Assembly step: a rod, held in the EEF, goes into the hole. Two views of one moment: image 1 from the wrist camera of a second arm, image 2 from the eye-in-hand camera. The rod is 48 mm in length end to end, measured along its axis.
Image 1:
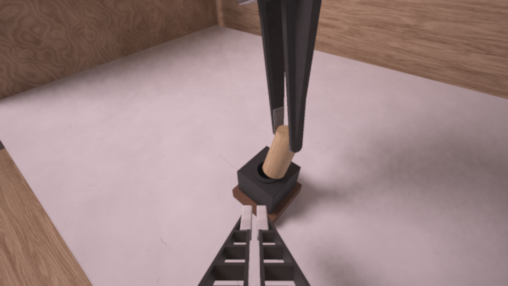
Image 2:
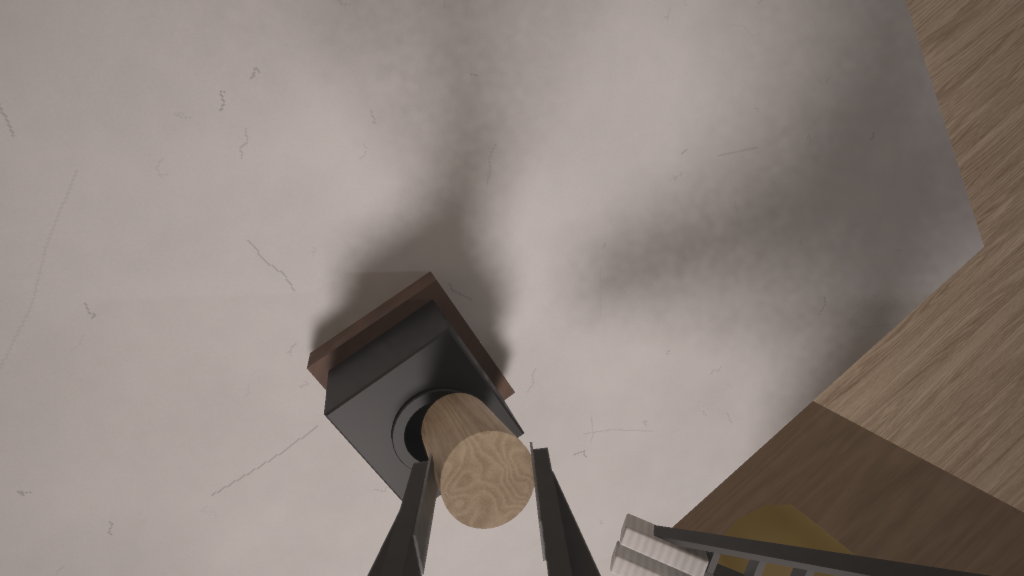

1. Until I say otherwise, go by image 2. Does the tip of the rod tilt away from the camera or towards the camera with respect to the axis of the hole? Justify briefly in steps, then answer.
Tip at (457,428)
30 mm back along its center line: (474,456)
If it were straight, that would be at (478,481)
The difference has a component of 22.5 px towards the camera
At about 3.14 px/mm, that's 22.5 / 3.14 = 7.2 mm
Its rear end leans asin(7.2 / 30) = 14° that way, so its tip points away from the camera
So: away
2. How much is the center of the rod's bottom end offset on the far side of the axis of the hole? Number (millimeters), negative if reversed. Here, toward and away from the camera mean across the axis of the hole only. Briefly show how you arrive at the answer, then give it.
Image 2: tip at (457,428), hole at (439,433)
Image 1: tip at (273,169), hole at (268,169)
Let g be the gap along the axis, d the offset away from image 2's camera, and s the offset to the right in image 2
s ≈ 5.9 mm
In image 2 it looks 0.6 mm out along the axis: 0.51 g + 0.86 d - 0.03 s = 0.6
In image 1 it looks 0.5 mm out along the axis: 0.59 g - 0.51 d - 0.62 s = 0.5
Solving: g = 5.2 mm, d = -2.2 mm
So: -2.2
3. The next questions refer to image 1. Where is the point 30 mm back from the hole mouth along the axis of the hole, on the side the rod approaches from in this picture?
(270,150)
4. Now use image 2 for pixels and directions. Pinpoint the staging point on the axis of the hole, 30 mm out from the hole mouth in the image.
(456,485)
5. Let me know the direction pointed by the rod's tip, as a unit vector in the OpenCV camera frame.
[-0.26, 0.01, 0.97]
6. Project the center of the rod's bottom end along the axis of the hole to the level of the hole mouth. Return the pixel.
(454,421)
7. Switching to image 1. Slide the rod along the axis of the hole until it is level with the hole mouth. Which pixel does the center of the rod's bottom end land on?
(273,172)
